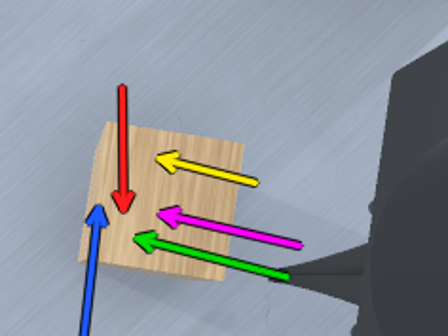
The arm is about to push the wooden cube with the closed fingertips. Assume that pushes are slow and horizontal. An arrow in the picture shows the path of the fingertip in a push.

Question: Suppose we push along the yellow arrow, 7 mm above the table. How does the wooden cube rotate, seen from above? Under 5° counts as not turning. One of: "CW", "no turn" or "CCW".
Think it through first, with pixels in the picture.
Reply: The push goes from [255, 182] to [160, 158].
In the picture, it goes mostly left.
The center of mass is at [152, 209]. Projected to the push's height, it's at [144, 214].
The push's line passes above the center of mass.
Pushing left, above the center of mass, turns it counterclockwise.
Answer: CCW
